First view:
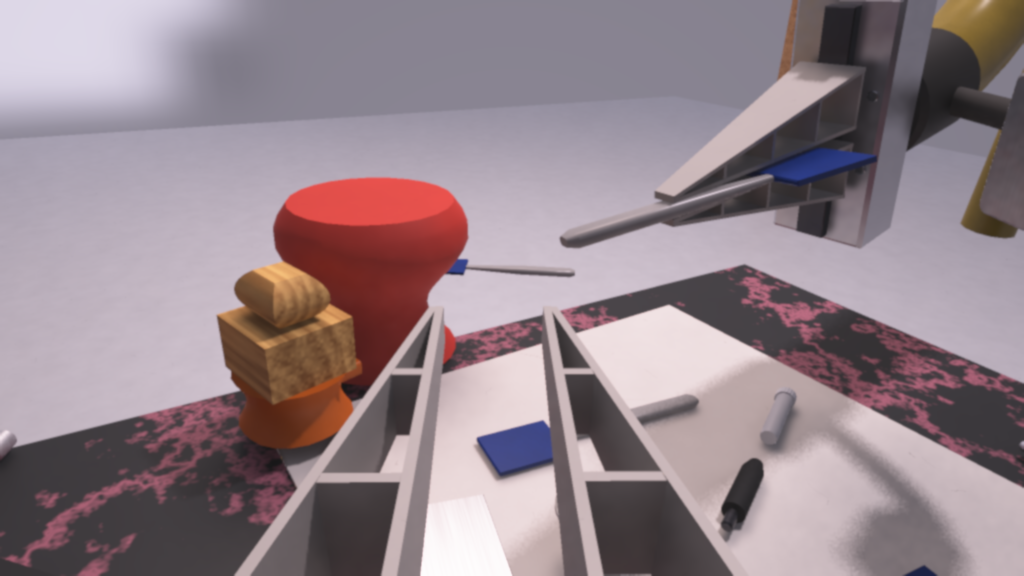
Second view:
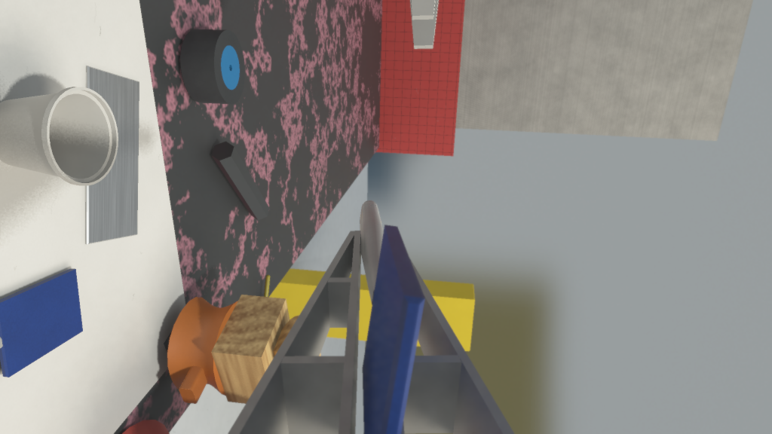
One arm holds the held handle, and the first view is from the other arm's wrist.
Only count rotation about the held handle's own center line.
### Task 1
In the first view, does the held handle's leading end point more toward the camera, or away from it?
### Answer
toward
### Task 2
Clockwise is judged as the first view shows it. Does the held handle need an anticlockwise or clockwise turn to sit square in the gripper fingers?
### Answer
clockwise
